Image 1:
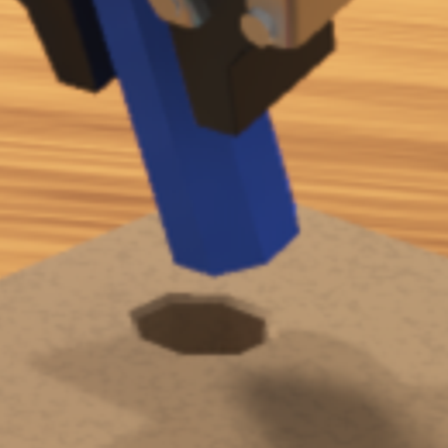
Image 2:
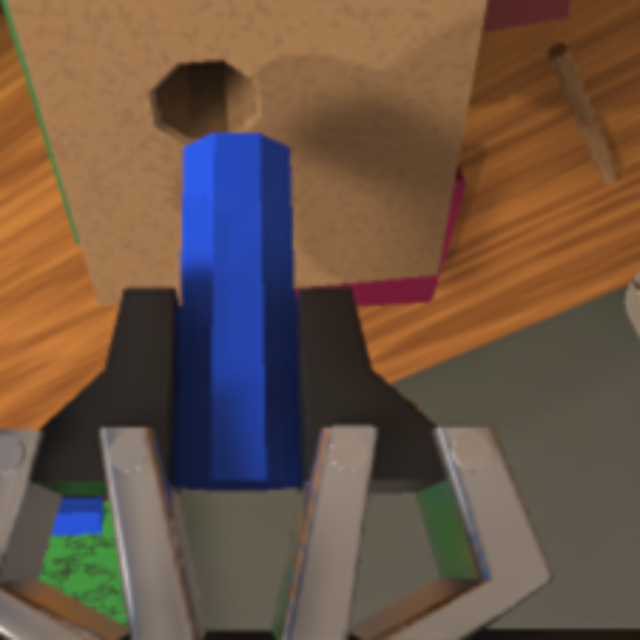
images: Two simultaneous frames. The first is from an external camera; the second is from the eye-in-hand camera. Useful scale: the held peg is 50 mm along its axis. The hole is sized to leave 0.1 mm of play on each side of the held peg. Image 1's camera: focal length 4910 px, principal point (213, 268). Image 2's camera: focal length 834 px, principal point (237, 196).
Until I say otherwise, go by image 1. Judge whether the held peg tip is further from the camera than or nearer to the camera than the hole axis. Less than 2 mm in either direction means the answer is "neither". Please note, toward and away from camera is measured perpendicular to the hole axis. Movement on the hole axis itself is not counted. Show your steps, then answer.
Image 1: tip at (235, 233), hole at (203, 323)
Image 2: tip at (237, 157), hole at (206, 104)
Let g be the gap along the axis, d the offset away from image 1's camera, and s the offset to the right in image 1
s ≈ 3.5 mm
In image 1 it looks 11.8 mm out along the axis: 0.91 g + 0.41 d = 11.8
In image 2 it looks 8.8 mm out along the axis: 0.64 g - 0.59 d - 0.5 s = 8.8
Solving: g = 14.1 mm, d = -2.6 mm
=> nearer

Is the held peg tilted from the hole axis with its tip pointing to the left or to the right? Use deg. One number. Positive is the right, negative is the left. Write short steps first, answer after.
Tip at (235, 233)
10 mm back along its center line: (216, 172)
If it were straight, that would be at (238, 162)
The difference has a component of 21.3 px to the left
At about 7.8 px/mm, that's 21.3 / 7.8 = 2.7 mm
Its tail end leans asin(2.7 / 10) = 16° that way, so its tip points to the right
=> 16

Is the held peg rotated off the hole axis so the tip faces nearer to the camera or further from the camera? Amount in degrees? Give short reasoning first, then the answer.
If it were straight, the held peg would be seen about 67° from end-on
It's seen about 55° from end-on
Its tail end leans 67 - 55 = 12° nearer to the camera, so its tip points further from the camera
=> further, 12°

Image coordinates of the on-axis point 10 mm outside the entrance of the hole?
(207, 253)

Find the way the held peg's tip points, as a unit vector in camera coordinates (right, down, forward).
[0.23, 0.78, 0.58]

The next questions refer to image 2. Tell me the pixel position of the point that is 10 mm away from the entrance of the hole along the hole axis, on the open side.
(209, 143)

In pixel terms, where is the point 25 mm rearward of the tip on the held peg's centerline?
(237, 307)

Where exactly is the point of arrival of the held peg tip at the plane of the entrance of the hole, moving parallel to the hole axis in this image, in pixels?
(231, 102)

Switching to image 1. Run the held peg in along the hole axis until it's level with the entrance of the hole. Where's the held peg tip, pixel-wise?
(229, 333)

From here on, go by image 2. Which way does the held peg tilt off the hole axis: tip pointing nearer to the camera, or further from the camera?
nearer
